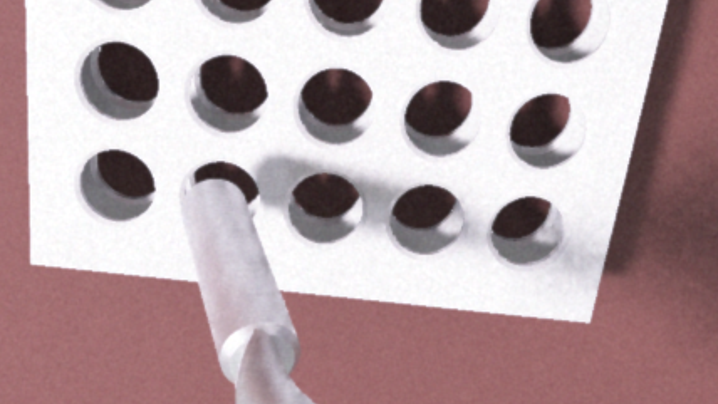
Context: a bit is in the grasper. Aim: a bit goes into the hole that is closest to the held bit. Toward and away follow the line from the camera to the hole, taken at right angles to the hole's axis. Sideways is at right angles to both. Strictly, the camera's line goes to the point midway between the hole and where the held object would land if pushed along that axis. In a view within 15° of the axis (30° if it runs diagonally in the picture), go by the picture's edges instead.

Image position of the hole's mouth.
(221, 199)
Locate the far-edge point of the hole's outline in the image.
(209, 232)
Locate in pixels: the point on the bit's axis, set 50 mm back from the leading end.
(261, 358)
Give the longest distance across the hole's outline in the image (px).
77 px
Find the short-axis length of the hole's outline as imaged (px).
71 px
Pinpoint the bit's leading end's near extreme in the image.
(221, 183)
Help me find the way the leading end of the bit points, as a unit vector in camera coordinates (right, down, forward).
[-0.26, -0.57, 0.78]
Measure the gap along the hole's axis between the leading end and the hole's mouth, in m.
0.018 m
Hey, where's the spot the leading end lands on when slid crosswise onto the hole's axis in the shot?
(211, 228)
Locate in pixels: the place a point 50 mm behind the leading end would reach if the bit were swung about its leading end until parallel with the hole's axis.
(173, 313)
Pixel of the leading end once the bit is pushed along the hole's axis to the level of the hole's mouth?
(222, 178)
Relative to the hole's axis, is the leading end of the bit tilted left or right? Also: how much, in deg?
left, 17.3°
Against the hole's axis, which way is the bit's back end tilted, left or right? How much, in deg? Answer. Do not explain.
right, 17.3°
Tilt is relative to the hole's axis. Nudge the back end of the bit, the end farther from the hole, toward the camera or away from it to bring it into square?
Toward the camera
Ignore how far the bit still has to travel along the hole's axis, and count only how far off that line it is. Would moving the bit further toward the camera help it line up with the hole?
No
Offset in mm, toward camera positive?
4 mm
